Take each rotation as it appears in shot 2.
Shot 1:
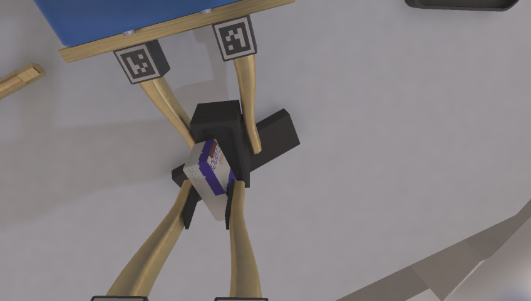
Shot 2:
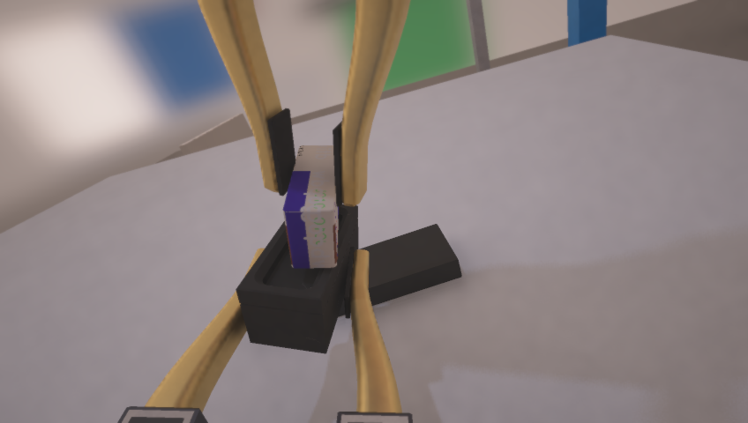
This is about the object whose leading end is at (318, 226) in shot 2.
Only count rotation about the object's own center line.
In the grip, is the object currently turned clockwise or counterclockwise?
Counterclockwise

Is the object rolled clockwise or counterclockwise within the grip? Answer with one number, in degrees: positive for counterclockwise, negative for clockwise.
20
